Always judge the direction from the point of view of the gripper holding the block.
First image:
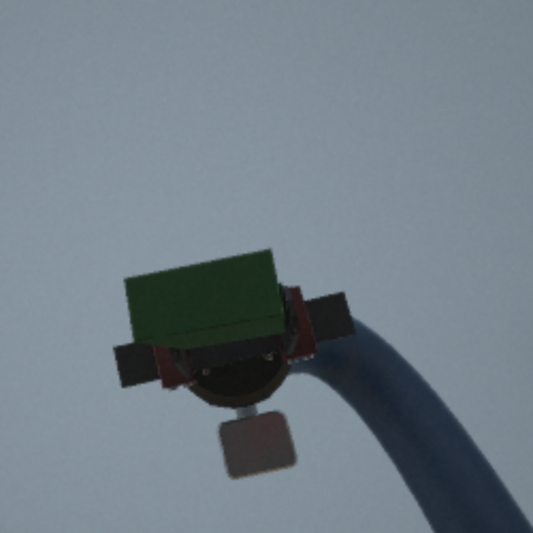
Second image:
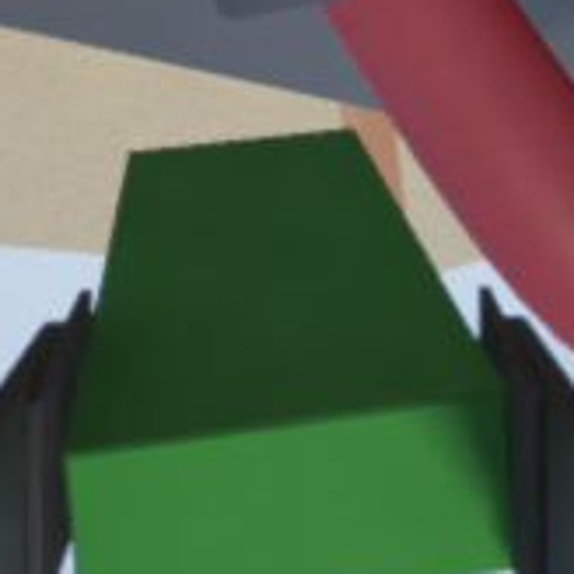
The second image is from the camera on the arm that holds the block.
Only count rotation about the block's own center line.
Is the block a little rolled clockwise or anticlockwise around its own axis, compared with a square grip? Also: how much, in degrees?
anticlockwise, 4°
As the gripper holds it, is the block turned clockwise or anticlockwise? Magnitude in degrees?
anticlockwise, 4°
